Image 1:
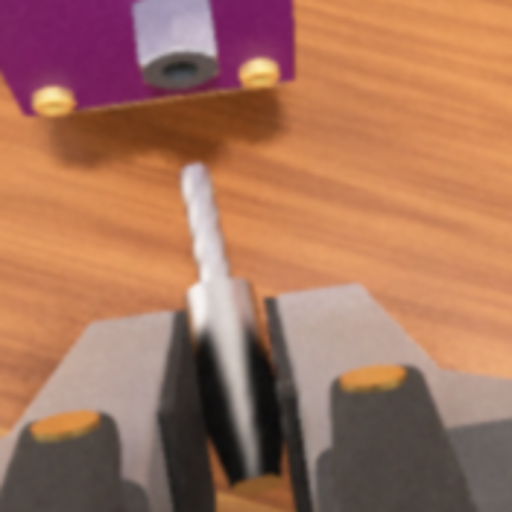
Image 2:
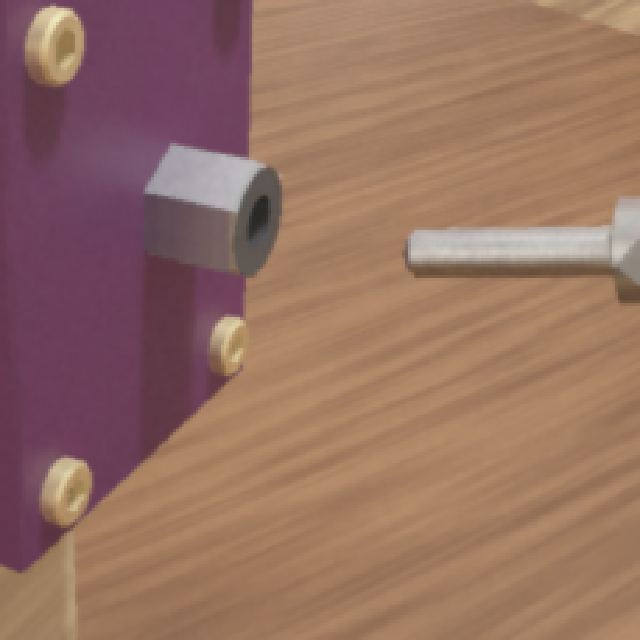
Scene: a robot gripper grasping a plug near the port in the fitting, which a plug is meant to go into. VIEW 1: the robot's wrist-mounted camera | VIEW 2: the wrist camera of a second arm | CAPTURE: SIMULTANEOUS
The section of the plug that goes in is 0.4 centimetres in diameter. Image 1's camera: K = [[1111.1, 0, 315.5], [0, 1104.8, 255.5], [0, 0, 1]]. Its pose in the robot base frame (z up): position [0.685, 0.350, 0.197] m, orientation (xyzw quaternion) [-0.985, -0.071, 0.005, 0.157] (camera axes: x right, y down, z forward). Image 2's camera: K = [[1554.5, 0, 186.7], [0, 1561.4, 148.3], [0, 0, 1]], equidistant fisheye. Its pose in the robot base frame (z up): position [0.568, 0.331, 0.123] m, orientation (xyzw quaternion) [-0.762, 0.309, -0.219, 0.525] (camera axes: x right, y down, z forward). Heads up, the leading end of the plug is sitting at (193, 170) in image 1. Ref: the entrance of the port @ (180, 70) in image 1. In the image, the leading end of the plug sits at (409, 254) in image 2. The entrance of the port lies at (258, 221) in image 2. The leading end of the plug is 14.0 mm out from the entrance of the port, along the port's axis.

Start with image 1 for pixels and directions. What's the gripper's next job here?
Swing the plug's rear end 3 degrees left and 12 degrees away from the camera, pivoting on its tip. Then guide it straight in.
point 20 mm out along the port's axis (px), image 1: (200, 215)
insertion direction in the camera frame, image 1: [-0.16, -0.94, 0.30]
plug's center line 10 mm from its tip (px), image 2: (526, 252)
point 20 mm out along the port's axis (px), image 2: (477, 269)
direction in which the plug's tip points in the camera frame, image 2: [-0.89, 0.03, 0.45]
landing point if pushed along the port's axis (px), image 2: (258, 221)
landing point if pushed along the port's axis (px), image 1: (180, 70)

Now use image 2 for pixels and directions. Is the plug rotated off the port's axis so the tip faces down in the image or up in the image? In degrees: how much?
12 degrees down
